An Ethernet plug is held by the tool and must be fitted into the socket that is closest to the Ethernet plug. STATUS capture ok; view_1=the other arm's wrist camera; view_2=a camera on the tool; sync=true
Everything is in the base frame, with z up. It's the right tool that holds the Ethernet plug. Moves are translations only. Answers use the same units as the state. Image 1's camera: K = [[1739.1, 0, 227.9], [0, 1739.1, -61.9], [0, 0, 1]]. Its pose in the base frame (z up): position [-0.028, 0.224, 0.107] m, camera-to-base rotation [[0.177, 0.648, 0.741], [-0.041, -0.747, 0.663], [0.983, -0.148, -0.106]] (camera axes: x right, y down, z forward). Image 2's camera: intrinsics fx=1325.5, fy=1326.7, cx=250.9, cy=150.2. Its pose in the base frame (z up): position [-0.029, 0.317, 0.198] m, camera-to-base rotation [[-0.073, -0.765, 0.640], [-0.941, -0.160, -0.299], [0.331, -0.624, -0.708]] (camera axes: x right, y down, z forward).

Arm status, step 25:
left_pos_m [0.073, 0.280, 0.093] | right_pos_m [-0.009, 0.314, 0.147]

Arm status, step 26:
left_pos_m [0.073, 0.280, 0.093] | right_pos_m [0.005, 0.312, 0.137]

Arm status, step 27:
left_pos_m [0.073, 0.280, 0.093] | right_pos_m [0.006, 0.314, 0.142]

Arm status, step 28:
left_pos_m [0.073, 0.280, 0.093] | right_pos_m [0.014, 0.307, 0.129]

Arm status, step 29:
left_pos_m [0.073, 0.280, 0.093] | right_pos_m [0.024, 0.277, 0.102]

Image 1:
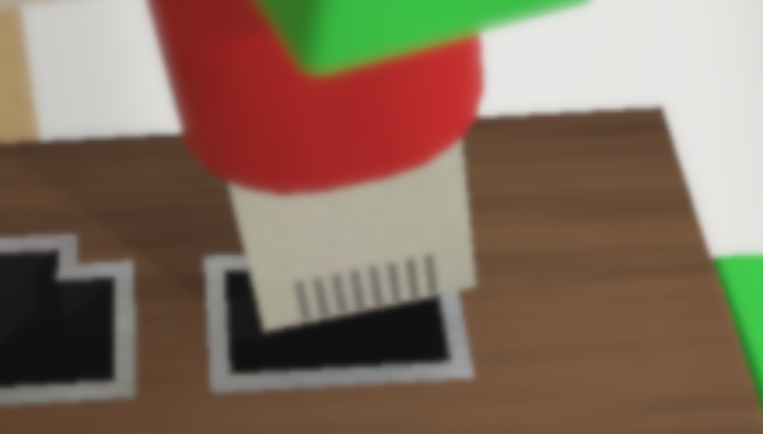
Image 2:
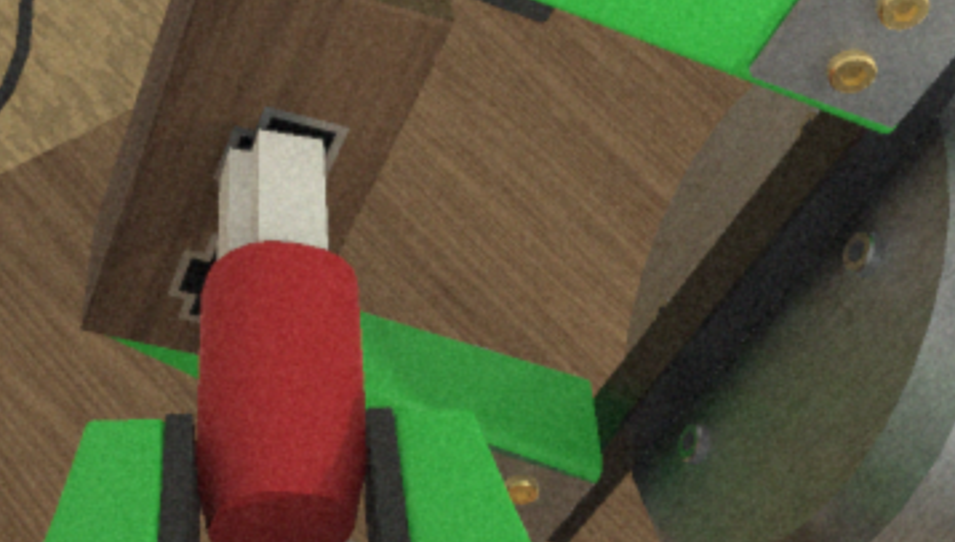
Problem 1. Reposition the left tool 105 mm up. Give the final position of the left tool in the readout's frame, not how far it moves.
[0.073, 0.280, 0.198]
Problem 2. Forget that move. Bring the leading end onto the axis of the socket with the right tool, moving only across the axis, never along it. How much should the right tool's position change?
[0.000, -0.001, -0.001]
